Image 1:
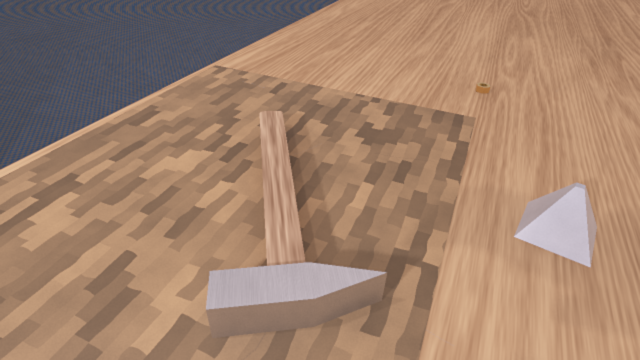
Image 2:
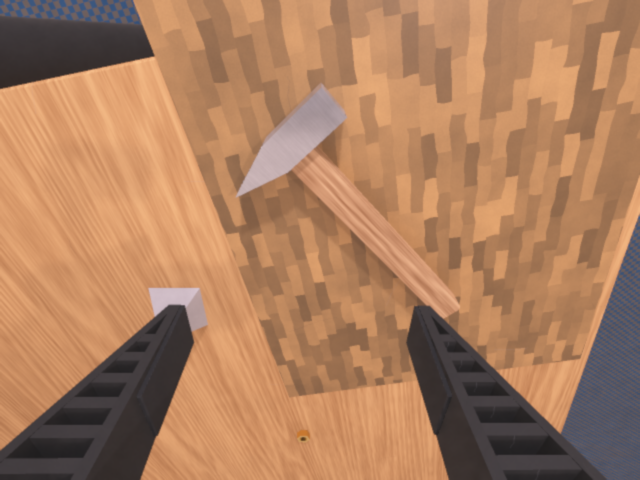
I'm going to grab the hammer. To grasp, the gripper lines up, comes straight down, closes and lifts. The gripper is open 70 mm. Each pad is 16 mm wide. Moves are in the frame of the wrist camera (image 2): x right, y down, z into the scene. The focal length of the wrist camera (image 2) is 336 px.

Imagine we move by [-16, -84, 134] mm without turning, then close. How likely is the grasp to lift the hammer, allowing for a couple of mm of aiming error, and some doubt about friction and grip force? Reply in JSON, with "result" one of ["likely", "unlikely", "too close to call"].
{"result": "unlikely"}

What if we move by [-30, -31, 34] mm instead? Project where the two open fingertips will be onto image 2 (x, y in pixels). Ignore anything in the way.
[149, 230] and [316, 232]

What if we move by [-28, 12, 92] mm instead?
[202, 305] and [320, 306]

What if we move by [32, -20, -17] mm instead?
[287, 263] and [546, 265]

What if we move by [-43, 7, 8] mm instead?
[72, 338] and [278, 338]
